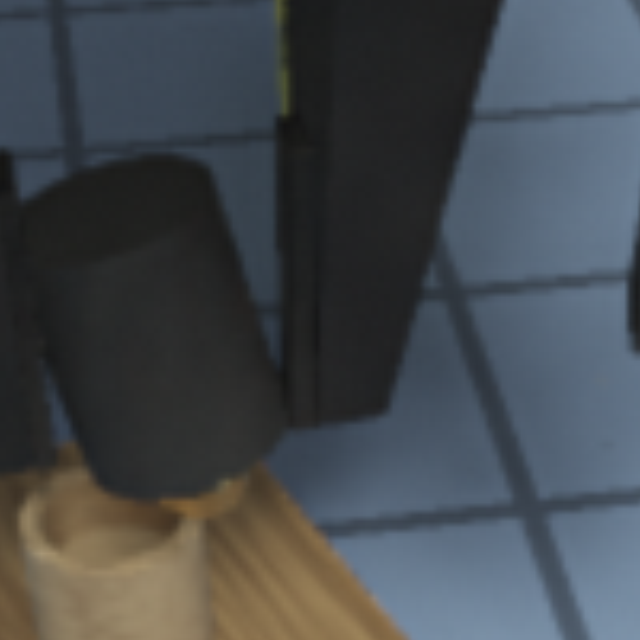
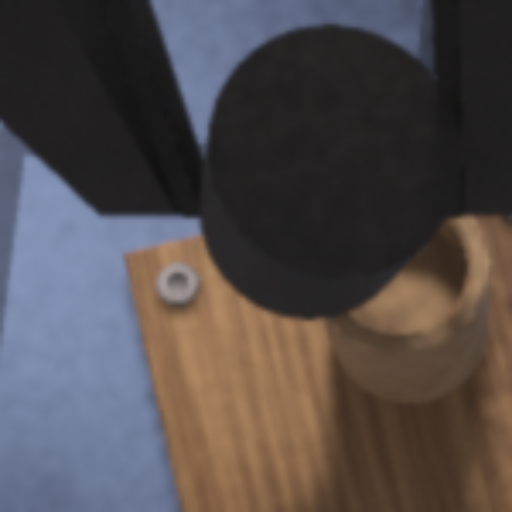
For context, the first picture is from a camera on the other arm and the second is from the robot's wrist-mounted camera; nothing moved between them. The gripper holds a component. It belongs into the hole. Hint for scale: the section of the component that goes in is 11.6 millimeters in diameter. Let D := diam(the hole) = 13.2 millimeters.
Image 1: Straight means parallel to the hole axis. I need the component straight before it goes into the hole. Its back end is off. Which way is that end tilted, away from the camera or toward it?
Away from the camera.
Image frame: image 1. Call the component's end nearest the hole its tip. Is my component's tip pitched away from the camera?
No.
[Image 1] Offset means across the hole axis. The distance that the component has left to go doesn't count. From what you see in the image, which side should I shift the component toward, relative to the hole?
The left
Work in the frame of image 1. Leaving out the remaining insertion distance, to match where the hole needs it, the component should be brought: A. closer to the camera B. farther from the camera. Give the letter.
B
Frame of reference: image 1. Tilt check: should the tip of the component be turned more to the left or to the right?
left
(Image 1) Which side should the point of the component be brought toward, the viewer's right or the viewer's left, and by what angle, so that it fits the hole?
The viewer's left, 13°
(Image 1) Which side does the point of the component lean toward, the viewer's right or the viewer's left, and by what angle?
The viewer's right, 13°
